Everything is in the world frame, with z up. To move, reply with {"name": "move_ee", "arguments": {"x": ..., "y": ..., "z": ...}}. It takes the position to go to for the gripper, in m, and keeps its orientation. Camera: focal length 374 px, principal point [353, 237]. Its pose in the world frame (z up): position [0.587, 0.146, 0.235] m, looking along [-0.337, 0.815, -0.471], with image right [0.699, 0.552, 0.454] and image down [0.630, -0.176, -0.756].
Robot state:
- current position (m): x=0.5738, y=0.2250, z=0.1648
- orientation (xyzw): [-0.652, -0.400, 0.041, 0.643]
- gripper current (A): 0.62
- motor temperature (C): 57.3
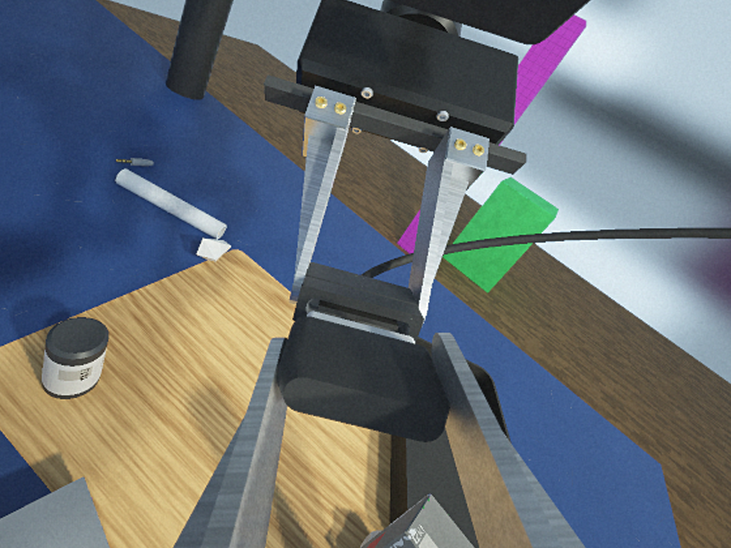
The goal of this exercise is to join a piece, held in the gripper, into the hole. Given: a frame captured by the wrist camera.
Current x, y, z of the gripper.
x=0.5738, y=0.2250, z=0.1648
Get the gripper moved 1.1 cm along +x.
{"name": "move_ee", "arguments": {"x": 0.5848, "y": 0.2250, "z": 0.1648}}
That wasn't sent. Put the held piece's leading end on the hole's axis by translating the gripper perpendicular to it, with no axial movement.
{"name": "move_ee", "arguments": {"x": 0.5735, "y": 0.2248, "z": 0.1647}}
